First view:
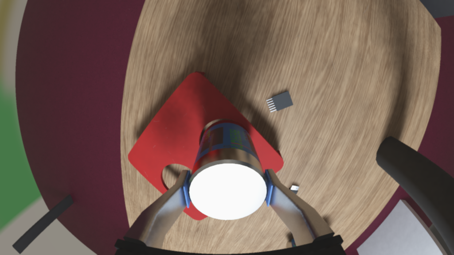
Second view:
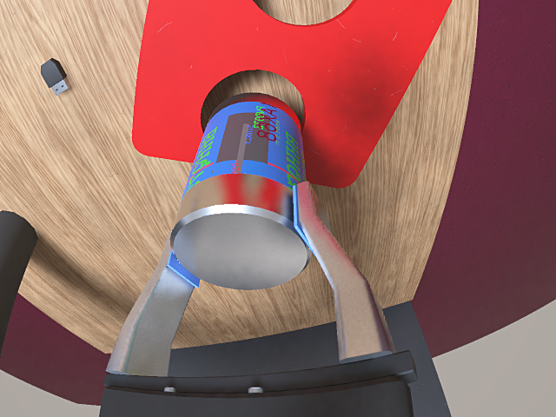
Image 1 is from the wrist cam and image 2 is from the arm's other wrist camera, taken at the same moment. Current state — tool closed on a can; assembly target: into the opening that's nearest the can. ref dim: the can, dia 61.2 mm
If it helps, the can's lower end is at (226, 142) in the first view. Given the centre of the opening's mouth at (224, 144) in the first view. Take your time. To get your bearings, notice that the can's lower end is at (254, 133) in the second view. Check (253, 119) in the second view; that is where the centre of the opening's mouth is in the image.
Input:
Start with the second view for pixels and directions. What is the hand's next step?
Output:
Tilt the can's back end 8.4 degrees right, pivoting on its leading end. Shift the can 6.5 mm towards the camera. Then push it straight in.
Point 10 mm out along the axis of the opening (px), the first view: (223, 147)
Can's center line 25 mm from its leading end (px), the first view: (226, 152)
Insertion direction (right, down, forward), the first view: [0.13, -0.29, 0.95]
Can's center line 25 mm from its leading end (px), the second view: (251, 156)
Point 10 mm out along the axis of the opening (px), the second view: (254, 126)
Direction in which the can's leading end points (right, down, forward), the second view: [0.01, -0.73, 0.69]
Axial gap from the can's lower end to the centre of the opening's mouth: 7.2 mm
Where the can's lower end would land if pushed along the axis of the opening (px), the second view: (253, 128)
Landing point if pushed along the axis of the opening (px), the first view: (227, 140)
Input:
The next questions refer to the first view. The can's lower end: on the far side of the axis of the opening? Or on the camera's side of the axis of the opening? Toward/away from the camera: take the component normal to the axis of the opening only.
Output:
Camera's side
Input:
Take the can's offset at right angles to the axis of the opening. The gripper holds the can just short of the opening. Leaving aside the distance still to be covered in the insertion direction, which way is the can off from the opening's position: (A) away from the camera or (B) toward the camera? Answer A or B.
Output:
B
